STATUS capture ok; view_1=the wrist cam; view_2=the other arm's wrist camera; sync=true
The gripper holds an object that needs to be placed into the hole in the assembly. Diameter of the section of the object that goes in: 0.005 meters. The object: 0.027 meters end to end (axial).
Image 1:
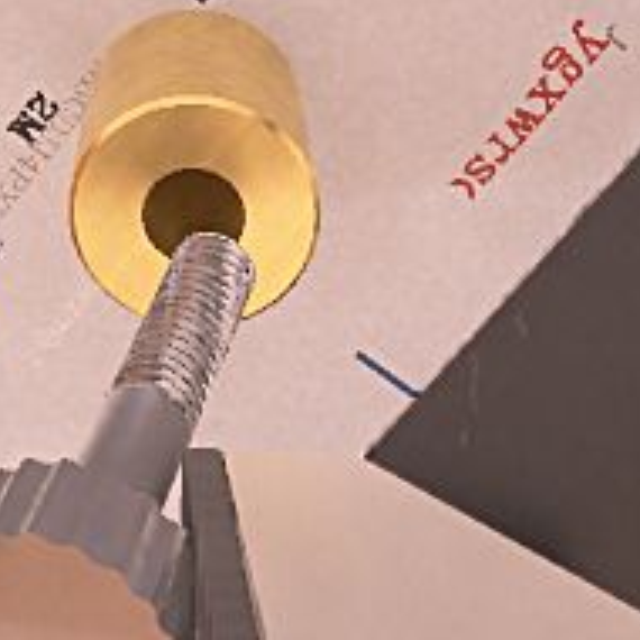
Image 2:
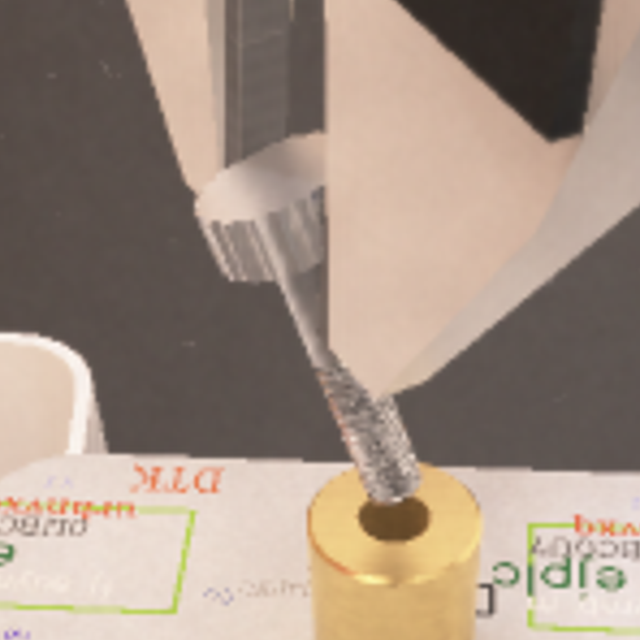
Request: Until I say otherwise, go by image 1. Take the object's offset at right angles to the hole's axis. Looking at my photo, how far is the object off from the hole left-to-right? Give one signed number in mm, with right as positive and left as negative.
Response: +1.3 mm
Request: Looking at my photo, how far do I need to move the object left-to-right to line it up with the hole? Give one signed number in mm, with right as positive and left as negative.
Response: -1.3 mm
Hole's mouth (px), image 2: (394, 517)
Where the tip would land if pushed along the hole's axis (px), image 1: (215, 228)
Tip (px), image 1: (216, 265)
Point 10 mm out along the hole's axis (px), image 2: (394, 425)
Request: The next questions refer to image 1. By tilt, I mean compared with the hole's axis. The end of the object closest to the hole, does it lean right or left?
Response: It leans right.
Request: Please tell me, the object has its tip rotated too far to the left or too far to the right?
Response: Too far to the right.
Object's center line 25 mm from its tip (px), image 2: (283, 204)
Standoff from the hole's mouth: 4.8 mm
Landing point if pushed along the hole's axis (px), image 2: (395, 529)
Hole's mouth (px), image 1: (193, 216)
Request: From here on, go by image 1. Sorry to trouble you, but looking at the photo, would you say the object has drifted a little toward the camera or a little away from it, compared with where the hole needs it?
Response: away
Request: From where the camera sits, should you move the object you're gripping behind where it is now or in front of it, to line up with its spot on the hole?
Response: In front
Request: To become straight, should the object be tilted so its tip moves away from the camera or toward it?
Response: It should be tilted so its tip moves away from the camera.
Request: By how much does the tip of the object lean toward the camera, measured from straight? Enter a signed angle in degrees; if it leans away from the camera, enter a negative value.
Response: 11°
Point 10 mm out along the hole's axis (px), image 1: (193, 295)
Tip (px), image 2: (395, 487)
